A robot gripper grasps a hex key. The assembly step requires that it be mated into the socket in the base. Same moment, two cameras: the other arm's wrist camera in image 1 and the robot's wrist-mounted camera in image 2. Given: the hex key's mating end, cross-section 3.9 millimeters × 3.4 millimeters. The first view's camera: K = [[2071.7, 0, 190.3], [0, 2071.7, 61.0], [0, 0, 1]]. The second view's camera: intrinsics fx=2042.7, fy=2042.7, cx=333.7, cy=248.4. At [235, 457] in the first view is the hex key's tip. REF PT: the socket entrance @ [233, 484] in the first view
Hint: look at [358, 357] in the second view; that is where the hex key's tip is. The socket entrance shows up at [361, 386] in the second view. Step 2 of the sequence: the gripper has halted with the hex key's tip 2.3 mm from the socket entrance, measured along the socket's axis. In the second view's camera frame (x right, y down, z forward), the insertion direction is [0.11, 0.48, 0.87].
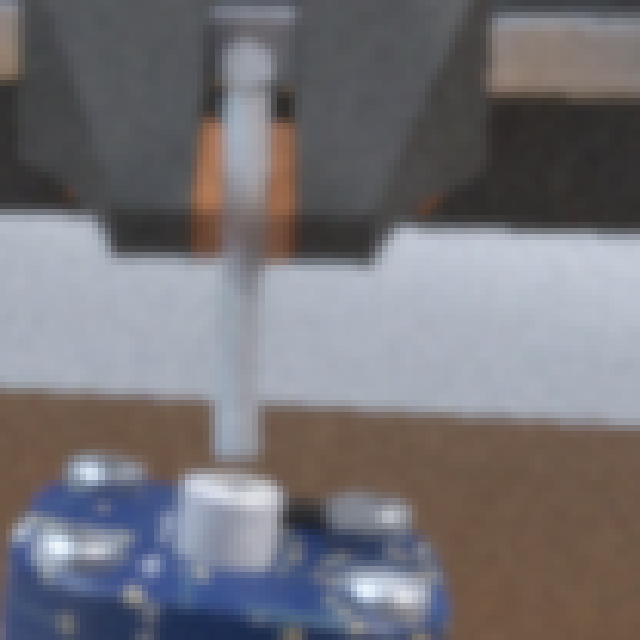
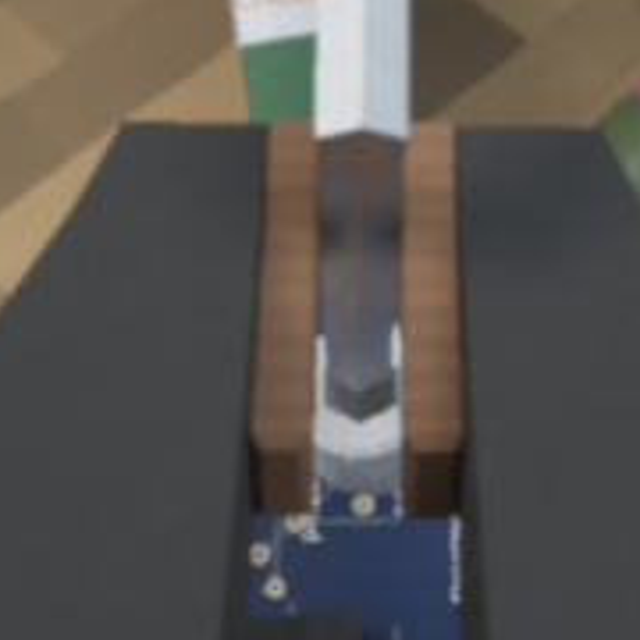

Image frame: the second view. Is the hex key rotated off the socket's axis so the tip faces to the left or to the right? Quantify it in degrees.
left, 4°

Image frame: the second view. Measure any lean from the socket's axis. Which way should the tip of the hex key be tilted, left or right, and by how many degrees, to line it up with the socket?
Right, 4 degrees

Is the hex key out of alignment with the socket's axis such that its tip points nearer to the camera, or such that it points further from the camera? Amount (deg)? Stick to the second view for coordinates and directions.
further, 8°

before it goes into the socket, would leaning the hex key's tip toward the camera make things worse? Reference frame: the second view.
no

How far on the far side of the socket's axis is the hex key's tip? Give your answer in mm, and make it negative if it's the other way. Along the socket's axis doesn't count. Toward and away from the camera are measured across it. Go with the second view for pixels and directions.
1

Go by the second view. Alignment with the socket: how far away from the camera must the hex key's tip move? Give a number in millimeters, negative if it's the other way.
-1

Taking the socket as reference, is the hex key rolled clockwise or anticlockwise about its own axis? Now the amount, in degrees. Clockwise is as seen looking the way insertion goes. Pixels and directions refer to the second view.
0°
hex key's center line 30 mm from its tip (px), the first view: [248, 78]
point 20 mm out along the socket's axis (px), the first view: [266, 235]
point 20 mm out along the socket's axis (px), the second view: [317, 195]
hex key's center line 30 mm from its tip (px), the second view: [361, 103]
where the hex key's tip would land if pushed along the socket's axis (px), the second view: [362, 376]
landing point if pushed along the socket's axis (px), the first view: [231, 486]

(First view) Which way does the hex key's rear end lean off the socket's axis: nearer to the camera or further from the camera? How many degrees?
further, 7°

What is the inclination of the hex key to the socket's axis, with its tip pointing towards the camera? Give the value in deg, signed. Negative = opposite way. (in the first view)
7
